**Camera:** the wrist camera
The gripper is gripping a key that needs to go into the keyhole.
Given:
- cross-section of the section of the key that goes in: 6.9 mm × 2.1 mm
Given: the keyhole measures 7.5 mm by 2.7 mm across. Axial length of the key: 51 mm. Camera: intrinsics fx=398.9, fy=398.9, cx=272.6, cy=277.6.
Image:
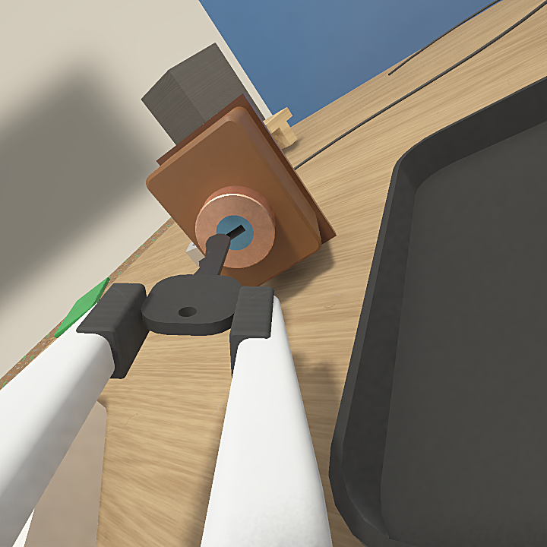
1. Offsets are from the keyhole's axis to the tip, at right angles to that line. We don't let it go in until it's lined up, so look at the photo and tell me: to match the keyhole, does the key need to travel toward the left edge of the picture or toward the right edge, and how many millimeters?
Toward the right edge, 4.0 mm
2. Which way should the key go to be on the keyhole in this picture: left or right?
right
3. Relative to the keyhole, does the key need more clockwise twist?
No.
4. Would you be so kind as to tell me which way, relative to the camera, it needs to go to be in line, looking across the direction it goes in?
Away from the camera
